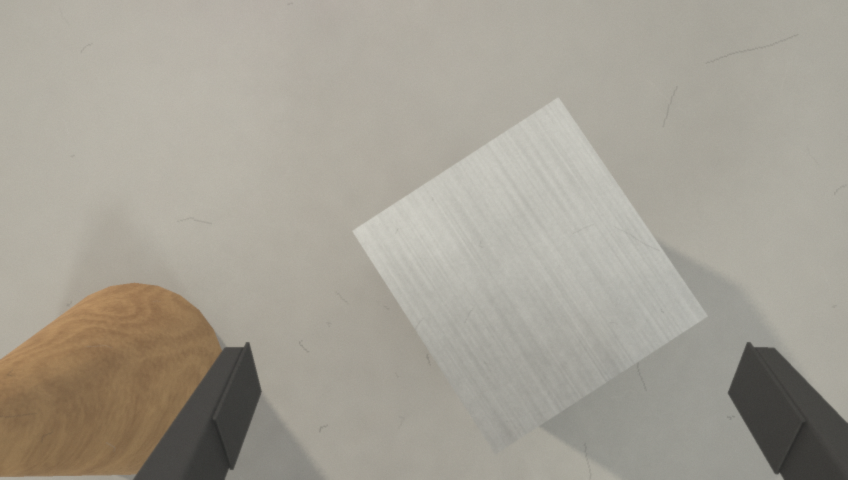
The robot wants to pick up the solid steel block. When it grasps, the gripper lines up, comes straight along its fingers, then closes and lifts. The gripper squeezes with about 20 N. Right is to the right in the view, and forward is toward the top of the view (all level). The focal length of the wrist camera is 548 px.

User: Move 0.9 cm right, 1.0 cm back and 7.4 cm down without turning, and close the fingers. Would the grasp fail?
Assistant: Yes

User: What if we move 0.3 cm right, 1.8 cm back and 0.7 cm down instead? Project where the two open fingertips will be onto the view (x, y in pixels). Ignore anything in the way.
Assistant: (277, 444) and (734, 447)

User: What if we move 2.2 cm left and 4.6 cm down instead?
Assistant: (234, 339) and (570, 339)

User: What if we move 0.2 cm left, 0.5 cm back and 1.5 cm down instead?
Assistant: (266, 376) and (691, 377)

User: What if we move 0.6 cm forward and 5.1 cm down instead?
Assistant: (314, 316) and (641, 315)
